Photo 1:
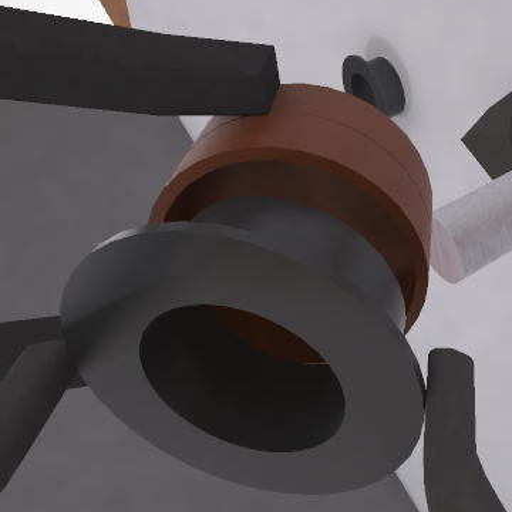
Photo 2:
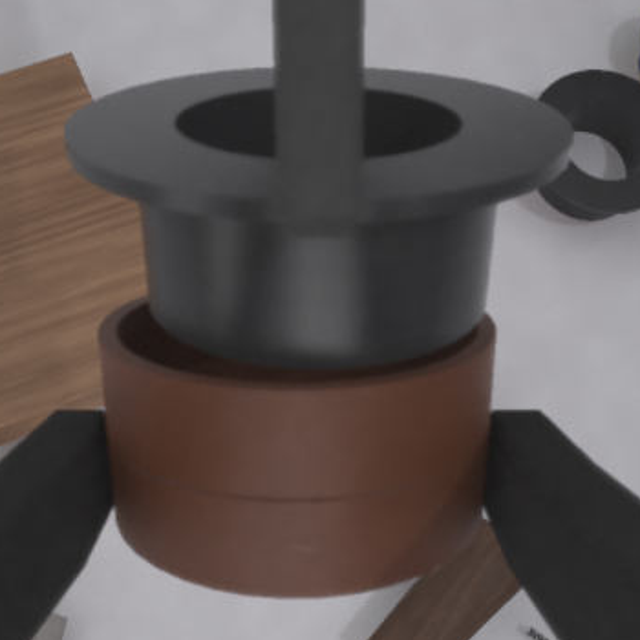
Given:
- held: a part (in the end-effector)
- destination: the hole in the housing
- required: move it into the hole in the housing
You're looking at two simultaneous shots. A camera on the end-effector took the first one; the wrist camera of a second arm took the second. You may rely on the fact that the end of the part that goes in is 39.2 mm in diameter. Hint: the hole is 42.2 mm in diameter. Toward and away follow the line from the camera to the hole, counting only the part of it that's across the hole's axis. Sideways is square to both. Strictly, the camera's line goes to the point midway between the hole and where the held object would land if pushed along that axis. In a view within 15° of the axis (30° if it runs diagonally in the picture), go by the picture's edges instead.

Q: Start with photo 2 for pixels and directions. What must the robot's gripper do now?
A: Swing the part's rear end 9 degrees away from the viewer, pivoting on its leading end. Move the part 2.3 mm to the left. Then push it straight in.
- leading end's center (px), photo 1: (289, 299)
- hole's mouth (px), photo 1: (289, 274)
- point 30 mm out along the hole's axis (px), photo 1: (245, 413)
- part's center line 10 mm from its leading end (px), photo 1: (267, 340)
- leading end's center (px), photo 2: (317, 290)
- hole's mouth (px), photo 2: (297, 321)
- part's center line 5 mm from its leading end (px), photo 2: (317, 249)
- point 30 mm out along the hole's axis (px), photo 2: (294, 45)
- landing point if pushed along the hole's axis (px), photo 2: (317, 320)
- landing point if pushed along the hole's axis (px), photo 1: (293, 285)
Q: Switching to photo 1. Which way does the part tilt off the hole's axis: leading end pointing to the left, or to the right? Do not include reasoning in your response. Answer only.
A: right
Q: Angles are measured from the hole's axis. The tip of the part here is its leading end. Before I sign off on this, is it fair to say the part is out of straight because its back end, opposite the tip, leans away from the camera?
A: Yes
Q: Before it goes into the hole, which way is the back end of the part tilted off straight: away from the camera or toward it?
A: The back end is tilted 3° away from the camera.
